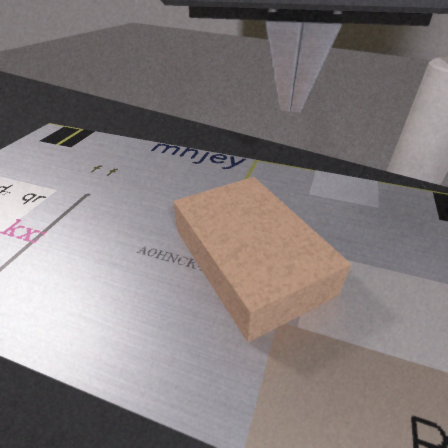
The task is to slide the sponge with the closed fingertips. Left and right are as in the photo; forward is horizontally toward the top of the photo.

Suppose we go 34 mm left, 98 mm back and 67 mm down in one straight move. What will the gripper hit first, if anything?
The sponge
